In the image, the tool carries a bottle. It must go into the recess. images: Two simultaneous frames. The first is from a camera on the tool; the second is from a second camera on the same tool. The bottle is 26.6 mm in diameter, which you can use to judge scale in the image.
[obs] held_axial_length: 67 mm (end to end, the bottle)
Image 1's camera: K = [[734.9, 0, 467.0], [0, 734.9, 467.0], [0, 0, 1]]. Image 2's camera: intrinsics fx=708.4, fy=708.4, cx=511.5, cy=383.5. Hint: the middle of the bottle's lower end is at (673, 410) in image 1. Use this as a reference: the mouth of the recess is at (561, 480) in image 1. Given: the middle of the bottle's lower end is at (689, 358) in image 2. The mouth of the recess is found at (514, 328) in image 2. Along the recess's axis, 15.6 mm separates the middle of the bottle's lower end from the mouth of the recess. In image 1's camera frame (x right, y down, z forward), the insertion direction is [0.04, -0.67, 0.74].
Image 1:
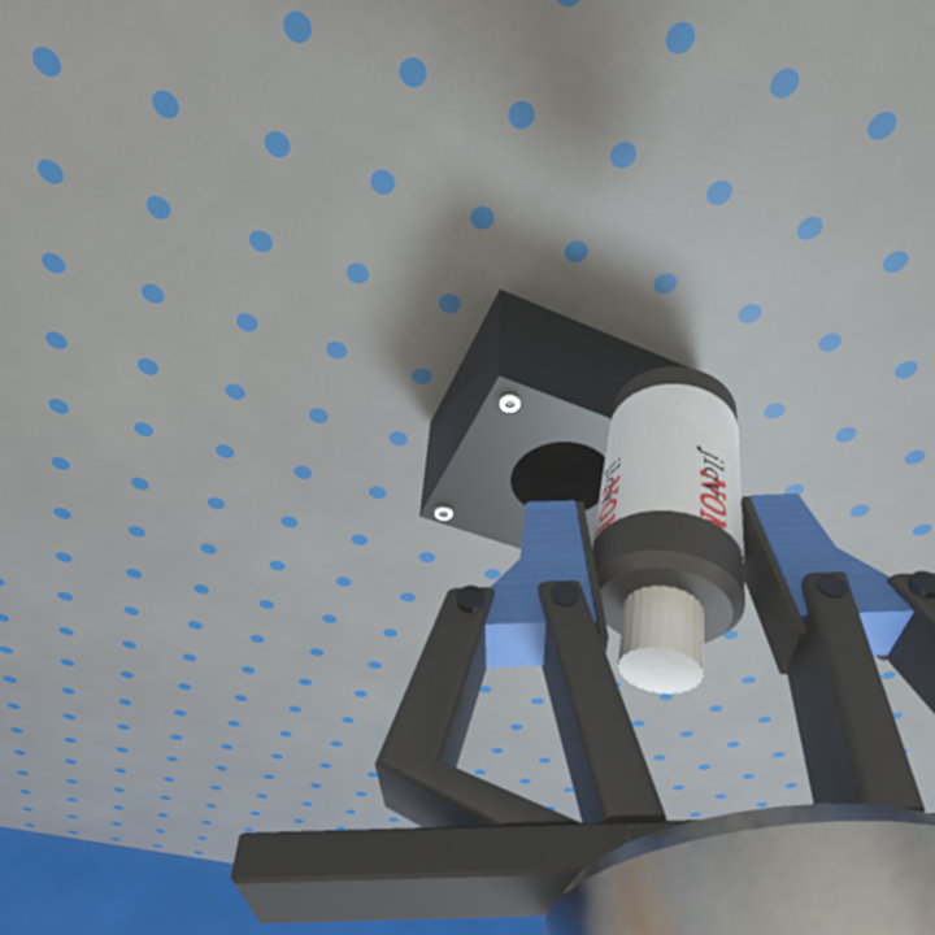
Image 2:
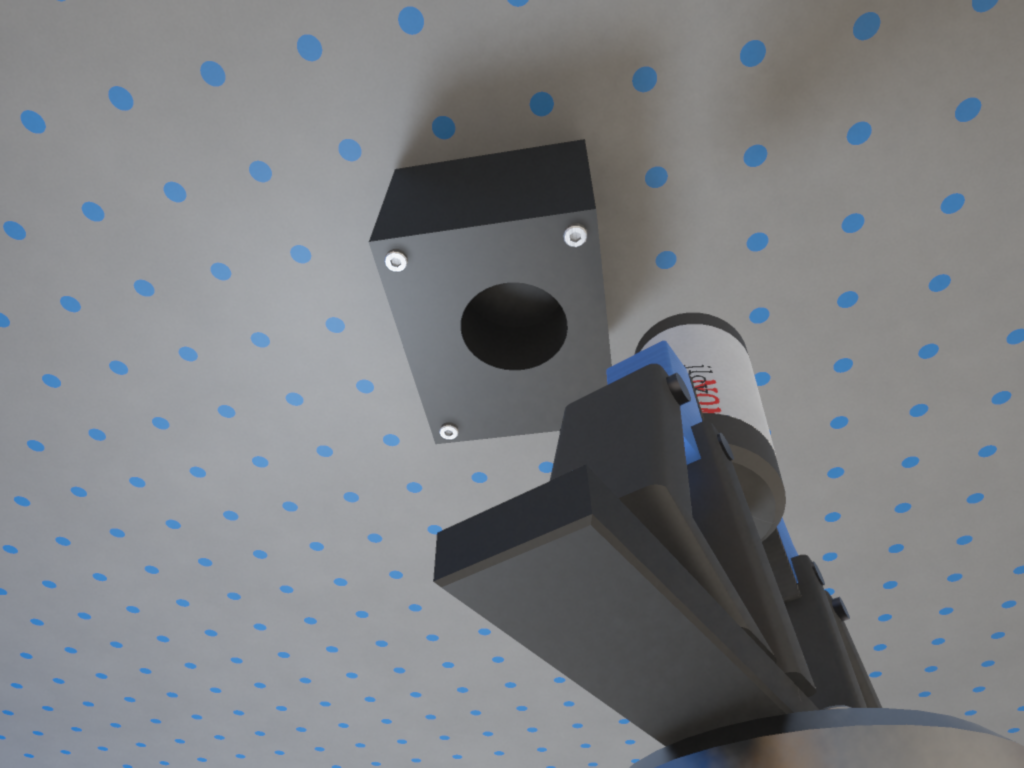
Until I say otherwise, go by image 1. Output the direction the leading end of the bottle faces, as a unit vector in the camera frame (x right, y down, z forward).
[0.23, -0.68, 0.70]
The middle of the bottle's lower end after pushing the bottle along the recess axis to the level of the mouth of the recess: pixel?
(662, 369)
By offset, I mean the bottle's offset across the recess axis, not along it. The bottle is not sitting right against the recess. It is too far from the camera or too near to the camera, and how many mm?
Too near to the camera, by 31 mm.
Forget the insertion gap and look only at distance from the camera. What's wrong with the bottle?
Too close to the camera.
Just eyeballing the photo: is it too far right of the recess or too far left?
It's too far right.
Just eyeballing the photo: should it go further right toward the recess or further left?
It should go further left.
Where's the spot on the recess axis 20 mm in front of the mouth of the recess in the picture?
(566, 534)
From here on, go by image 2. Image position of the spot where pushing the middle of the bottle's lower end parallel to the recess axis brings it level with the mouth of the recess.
(678, 321)
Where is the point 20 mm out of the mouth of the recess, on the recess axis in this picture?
(512, 377)
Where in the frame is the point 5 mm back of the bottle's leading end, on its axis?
(690, 369)
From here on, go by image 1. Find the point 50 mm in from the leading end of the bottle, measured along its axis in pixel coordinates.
(664, 587)
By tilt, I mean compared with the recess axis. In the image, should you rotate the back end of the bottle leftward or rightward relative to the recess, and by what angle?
Rightward, 11°
